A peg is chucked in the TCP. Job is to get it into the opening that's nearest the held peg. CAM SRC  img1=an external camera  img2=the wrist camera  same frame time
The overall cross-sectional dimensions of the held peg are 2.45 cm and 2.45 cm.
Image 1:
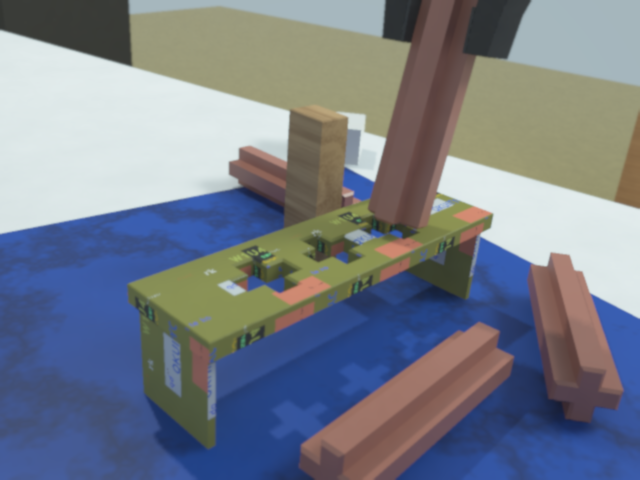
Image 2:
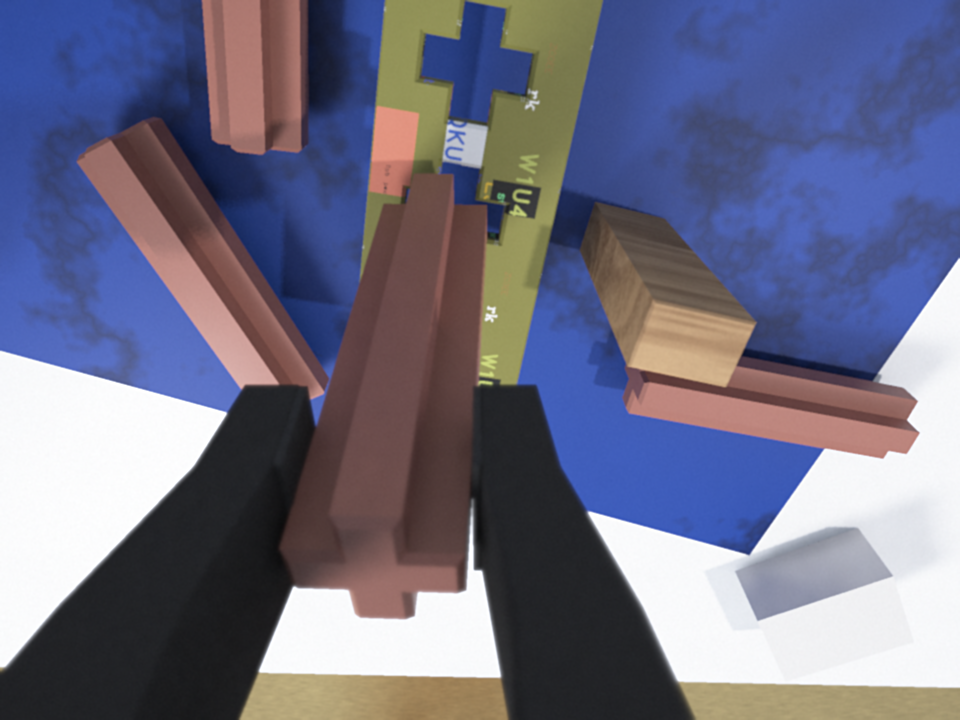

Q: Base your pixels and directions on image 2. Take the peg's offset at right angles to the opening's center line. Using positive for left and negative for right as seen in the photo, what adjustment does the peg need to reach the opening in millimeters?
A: -4.0 mm

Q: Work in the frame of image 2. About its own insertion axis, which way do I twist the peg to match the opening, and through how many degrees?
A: Clockwise, through 10 degrees.

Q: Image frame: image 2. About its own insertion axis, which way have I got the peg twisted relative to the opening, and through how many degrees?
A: Counterclockwise, through 10 degrees.

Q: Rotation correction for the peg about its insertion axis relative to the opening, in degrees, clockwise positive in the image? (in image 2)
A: +10

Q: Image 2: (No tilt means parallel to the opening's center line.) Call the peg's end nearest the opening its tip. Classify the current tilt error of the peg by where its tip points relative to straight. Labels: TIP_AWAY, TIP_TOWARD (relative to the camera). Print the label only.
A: TIP_TOWARD
